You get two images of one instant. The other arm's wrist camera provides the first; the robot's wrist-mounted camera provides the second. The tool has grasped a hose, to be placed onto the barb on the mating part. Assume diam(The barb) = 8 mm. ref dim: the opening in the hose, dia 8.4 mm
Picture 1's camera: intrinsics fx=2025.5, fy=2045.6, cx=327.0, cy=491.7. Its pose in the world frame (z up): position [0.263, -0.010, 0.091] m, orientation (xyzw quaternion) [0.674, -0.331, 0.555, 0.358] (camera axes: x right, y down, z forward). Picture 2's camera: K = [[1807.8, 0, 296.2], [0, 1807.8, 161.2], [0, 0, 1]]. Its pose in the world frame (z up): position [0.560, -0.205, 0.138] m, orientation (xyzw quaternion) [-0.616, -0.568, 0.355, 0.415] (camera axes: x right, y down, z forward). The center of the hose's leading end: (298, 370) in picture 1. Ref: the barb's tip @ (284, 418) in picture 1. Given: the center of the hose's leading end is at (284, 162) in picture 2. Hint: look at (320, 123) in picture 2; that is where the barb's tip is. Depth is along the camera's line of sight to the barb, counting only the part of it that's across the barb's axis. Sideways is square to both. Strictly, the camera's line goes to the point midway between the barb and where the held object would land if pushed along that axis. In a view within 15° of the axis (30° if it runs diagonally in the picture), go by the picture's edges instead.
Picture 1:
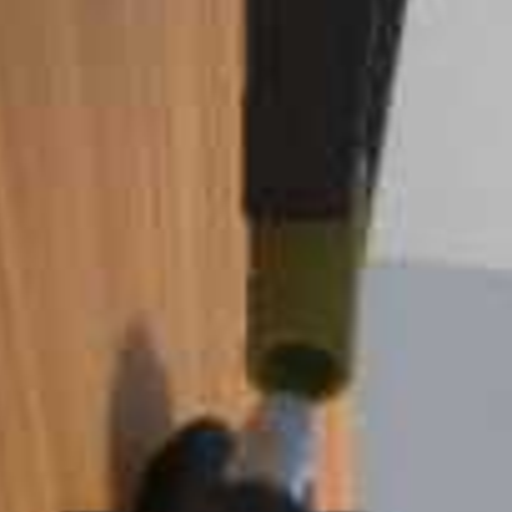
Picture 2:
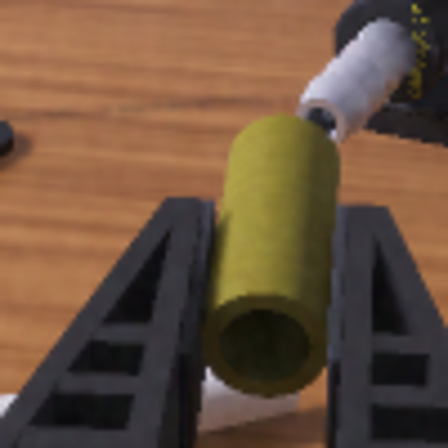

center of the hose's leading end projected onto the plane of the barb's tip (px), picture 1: (283, 419)
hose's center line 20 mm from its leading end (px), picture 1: (308, 239)
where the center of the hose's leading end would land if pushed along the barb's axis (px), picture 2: (319, 124)
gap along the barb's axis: 11 mm
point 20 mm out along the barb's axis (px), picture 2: (252, 197)
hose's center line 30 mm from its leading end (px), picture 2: (267, 326)
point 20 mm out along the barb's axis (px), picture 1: (311, 329)
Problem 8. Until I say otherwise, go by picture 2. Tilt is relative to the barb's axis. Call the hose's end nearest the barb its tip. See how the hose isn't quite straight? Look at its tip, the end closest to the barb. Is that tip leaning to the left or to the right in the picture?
Left
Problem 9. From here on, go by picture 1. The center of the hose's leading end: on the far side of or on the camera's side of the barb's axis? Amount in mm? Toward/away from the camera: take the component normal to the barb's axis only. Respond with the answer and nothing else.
0 mm
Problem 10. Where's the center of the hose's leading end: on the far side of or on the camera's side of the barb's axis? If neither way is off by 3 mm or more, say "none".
none
